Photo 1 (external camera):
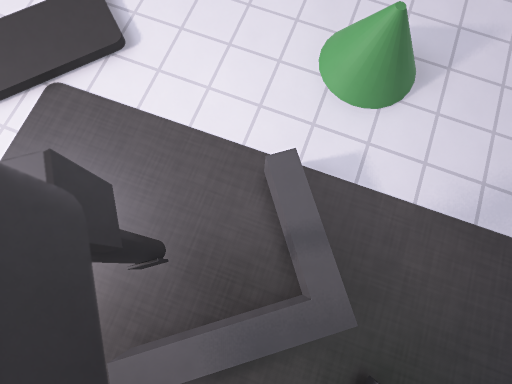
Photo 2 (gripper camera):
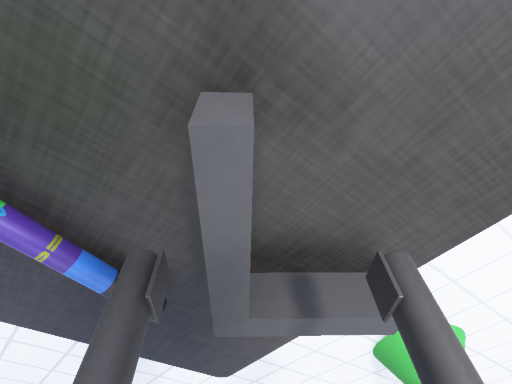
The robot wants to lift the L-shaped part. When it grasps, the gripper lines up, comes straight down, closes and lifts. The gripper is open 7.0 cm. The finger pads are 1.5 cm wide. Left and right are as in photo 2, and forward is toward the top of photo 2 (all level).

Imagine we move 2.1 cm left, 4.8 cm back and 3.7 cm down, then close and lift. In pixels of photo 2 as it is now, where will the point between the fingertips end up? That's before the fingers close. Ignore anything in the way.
[225, 264]

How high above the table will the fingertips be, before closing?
1.5 cm

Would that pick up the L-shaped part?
Yes.

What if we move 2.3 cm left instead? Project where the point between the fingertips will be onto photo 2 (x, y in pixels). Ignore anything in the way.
[203, 264]

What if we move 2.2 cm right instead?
[335, 262]

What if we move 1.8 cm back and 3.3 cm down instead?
[264, 231]

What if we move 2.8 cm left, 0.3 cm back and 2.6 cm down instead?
[199, 218]
